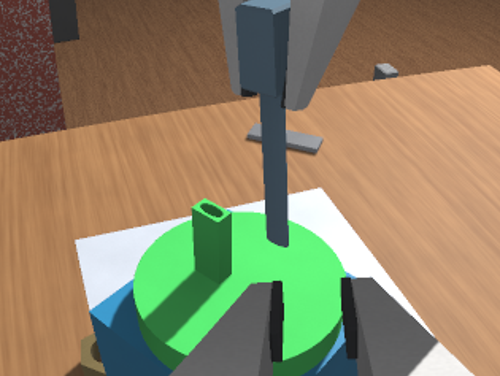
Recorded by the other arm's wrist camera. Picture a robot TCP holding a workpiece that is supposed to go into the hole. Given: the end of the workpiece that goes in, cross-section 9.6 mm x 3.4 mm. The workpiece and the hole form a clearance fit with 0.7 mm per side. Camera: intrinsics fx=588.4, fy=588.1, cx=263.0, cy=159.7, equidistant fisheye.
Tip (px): (277, 243)
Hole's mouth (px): (211, 210)
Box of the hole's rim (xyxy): [200, 203, 222, 216]
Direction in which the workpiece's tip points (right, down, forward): [0.04, 0.86, 0.51]
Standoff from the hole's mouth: 5.4 mm
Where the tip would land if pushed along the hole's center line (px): (276, 254)

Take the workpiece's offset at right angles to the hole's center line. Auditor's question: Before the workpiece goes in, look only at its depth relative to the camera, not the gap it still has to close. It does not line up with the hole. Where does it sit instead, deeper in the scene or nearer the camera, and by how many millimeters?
Nearer the camera, 24.4 mm

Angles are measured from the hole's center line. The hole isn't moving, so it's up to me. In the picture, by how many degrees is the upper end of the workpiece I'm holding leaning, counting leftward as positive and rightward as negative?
4.5°

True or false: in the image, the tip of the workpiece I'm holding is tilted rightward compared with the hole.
True

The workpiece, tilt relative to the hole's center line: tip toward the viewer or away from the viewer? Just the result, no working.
Toward

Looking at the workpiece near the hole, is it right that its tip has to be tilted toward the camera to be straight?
No

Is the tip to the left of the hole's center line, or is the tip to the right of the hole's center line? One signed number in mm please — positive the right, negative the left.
25.0
